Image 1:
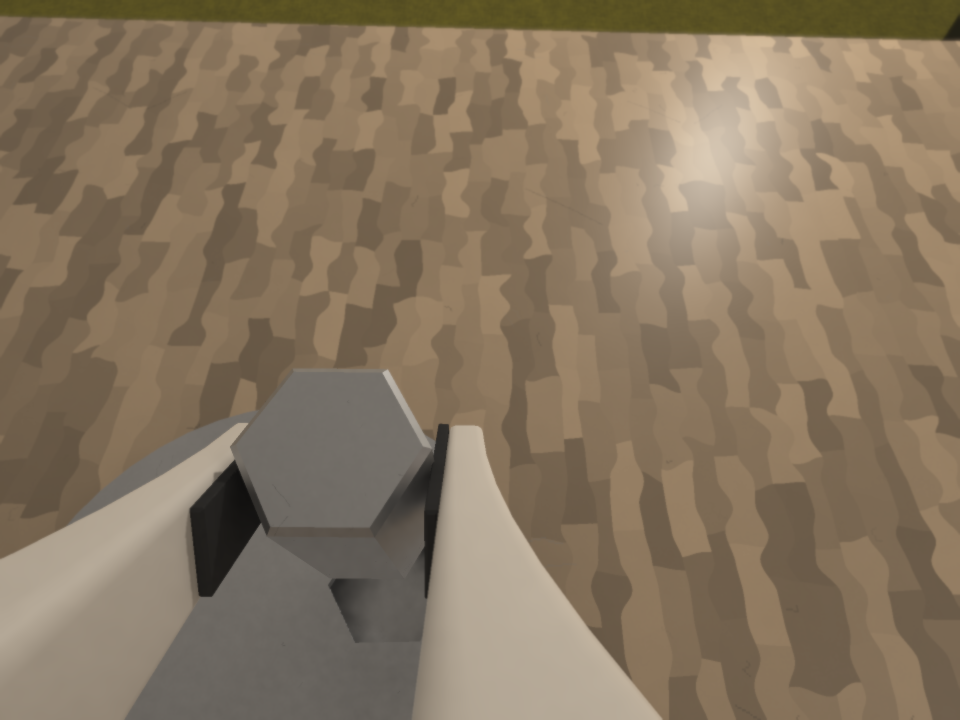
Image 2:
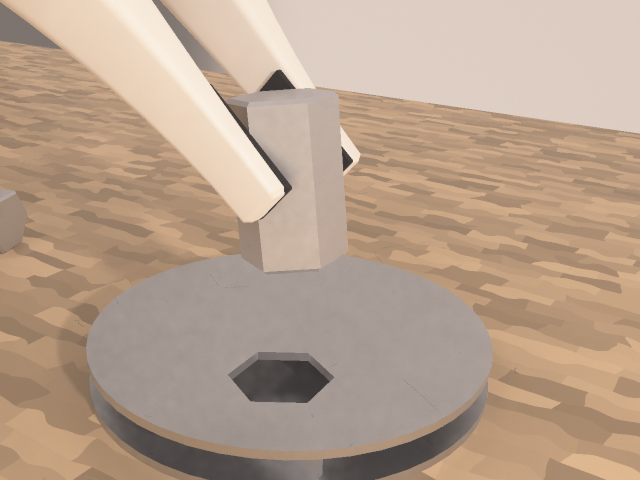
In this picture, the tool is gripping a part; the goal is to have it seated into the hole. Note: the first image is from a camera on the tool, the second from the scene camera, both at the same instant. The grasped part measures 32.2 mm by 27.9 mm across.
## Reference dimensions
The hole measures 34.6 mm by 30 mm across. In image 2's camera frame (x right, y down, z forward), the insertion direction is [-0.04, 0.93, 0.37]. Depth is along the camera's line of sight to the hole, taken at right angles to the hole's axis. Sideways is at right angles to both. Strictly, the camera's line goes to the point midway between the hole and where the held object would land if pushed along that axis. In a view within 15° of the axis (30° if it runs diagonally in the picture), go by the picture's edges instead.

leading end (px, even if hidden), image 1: (373,514)
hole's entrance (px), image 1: (390,584)
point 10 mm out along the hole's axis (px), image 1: (386,574)
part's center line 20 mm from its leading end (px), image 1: (358,492)
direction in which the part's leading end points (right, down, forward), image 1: [-0.01, 0.44, 0.90]
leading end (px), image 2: (295,258)
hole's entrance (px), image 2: (281,375)
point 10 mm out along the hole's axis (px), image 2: (281,348)
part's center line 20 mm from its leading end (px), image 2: (289,193)
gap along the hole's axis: 43 mm
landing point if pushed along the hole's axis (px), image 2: (292,380)
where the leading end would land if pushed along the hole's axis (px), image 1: (391,567)

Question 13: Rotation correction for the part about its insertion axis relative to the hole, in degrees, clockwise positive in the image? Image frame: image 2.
-2

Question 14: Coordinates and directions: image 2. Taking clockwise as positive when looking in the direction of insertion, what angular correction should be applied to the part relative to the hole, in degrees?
-2°

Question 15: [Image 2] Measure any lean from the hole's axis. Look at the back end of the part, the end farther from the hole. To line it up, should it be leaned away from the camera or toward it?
Toward it

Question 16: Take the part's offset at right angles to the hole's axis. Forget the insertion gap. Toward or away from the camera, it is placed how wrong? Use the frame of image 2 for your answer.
Too much toward the camera

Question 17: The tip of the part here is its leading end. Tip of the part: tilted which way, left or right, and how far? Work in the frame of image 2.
6° to the right

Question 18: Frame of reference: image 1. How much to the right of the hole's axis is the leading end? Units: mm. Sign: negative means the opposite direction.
+2
